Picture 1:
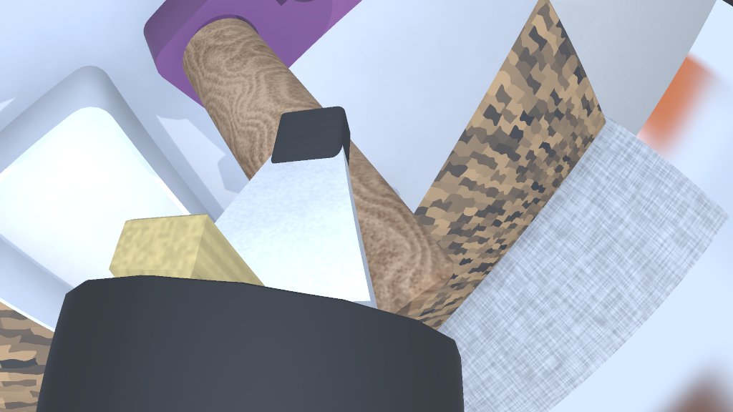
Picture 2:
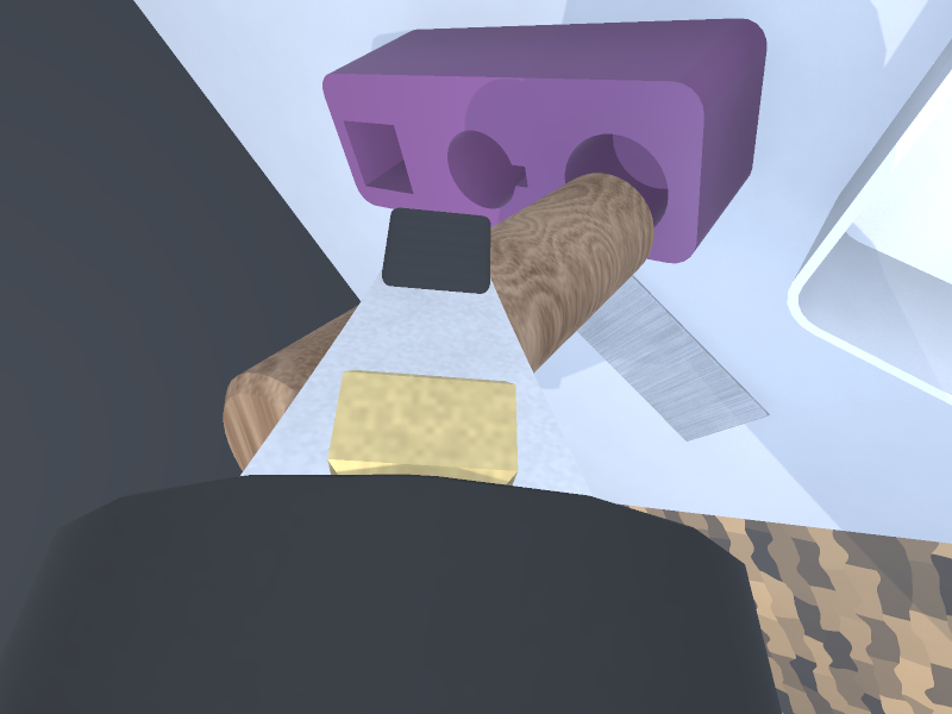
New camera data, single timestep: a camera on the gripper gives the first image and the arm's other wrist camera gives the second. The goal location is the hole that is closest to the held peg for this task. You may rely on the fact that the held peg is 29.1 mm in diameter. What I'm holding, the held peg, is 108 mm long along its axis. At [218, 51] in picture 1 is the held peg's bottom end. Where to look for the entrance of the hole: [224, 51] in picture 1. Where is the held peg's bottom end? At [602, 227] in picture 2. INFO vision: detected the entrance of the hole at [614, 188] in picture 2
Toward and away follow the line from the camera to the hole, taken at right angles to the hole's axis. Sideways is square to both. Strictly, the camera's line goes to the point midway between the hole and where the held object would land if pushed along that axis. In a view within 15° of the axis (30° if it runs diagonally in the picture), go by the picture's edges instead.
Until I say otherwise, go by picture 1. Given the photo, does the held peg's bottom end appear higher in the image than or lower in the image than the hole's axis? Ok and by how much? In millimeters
Higher, 5 mm
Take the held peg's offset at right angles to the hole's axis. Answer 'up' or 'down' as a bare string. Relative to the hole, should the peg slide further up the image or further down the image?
down
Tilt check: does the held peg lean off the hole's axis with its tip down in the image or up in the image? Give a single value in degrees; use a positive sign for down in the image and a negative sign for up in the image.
-13
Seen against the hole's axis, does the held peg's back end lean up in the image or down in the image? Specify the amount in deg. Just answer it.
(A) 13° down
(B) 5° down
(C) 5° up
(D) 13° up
A
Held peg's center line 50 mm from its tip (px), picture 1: [284, 140]
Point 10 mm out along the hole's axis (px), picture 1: [232, 59]
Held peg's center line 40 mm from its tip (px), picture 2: [528, 284]
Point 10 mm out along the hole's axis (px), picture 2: [596, 207]
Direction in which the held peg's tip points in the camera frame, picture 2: [0.55, -0.46, 0.69]
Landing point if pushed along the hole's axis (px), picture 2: [618, 210]
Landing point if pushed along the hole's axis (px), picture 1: [212, 43]
